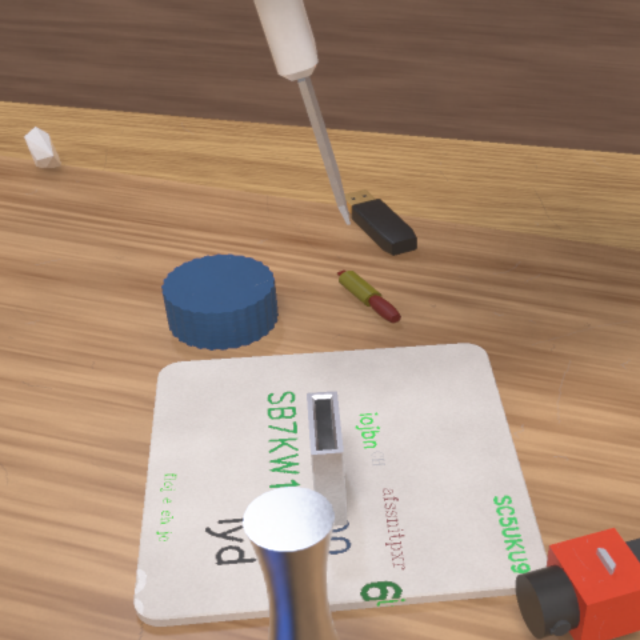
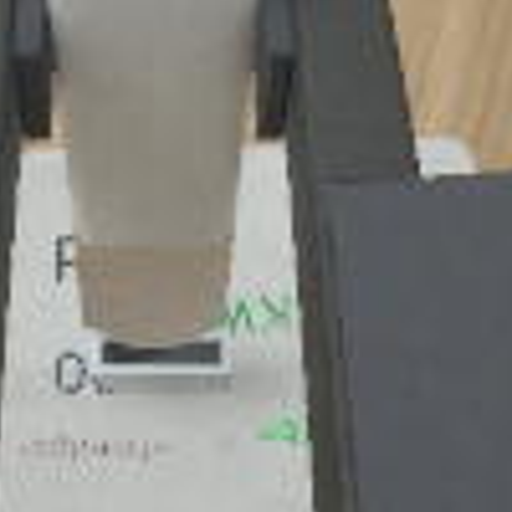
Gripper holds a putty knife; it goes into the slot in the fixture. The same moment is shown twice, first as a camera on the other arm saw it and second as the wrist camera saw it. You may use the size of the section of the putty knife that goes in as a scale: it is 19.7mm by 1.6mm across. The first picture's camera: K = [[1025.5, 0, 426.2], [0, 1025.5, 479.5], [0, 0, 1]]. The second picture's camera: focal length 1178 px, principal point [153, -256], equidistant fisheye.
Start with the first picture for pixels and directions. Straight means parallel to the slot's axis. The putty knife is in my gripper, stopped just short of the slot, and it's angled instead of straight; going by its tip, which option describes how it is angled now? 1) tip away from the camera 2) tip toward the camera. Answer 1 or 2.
2

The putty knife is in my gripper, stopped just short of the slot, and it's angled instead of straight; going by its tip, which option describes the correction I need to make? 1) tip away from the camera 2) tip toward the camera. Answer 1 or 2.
1

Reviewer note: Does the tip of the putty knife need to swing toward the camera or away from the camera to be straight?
The tip needs to swing 3° away from the camera.

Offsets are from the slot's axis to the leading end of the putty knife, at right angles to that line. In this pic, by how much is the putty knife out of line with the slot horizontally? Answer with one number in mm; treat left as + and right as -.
-9.0 mm

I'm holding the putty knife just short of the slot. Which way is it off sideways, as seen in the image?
Right.

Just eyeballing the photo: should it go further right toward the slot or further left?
It should go further left.

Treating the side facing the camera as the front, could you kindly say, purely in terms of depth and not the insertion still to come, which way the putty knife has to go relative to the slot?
Toward the front

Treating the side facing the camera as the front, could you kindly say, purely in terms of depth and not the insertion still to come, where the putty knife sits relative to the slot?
Behind it

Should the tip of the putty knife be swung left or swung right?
It should be swung left.

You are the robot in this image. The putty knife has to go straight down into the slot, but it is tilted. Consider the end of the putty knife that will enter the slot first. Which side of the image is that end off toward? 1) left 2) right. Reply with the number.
2
